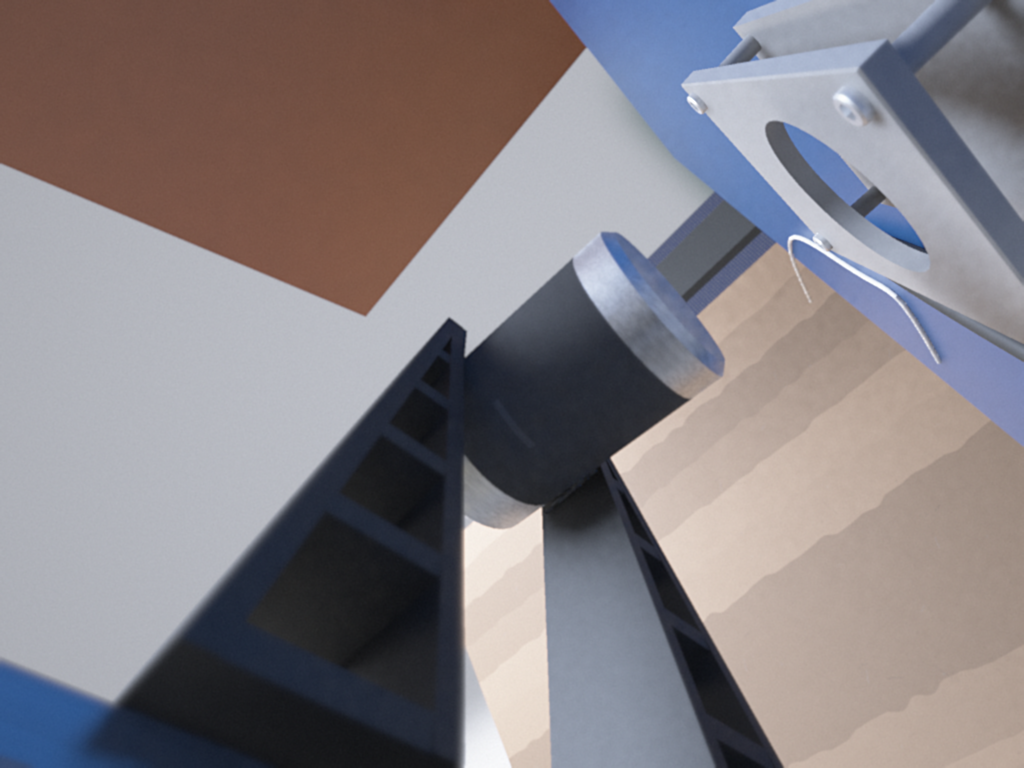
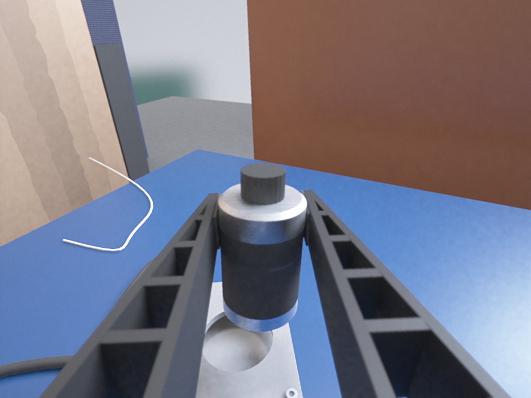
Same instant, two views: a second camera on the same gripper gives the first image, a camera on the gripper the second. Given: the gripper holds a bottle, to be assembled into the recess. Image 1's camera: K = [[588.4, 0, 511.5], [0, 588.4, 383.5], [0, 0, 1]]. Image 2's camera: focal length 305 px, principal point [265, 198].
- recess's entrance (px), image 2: [237, 336]
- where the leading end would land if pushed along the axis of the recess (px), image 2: [262, 349]
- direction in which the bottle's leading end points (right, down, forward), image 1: [0.70, -0.60, -0.38]
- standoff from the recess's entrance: 37.0 mm
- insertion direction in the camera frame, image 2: [0.02, 0.87, 0.49]
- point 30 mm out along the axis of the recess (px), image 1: [727, 301]
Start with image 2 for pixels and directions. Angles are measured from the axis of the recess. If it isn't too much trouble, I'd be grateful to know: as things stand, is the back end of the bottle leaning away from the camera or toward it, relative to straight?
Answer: Away
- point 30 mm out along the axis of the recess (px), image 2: [233, 301]
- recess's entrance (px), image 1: [842, 197]
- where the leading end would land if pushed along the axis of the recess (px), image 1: [822, 151]
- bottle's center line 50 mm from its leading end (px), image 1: [501, 434]
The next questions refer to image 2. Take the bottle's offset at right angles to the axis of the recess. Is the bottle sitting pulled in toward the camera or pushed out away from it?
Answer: Pulled in toward the camera, 10.1 mm.
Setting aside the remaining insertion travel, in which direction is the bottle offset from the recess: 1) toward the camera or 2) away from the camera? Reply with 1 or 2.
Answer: 1
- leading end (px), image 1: [670, 296]
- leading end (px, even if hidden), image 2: [260, 304]
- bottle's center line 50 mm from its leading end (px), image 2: [262, 220]
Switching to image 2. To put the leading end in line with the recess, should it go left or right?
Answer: left
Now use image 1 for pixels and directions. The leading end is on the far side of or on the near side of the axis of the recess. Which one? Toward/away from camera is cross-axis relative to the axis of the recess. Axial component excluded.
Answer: near side
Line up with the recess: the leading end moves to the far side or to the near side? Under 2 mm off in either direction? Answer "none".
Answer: far side
